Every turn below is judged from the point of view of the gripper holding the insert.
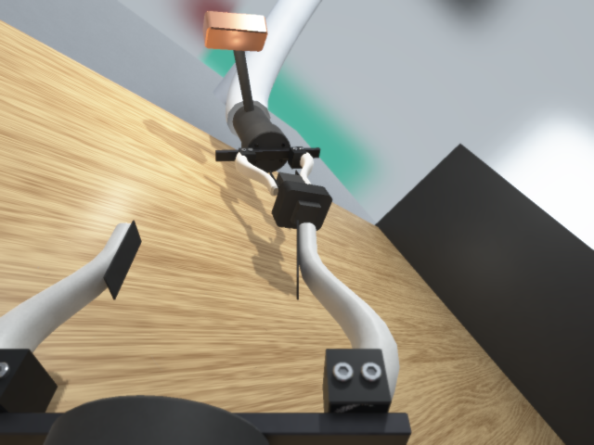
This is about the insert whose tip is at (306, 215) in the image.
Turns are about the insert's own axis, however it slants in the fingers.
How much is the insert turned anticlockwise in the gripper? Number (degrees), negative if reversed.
12
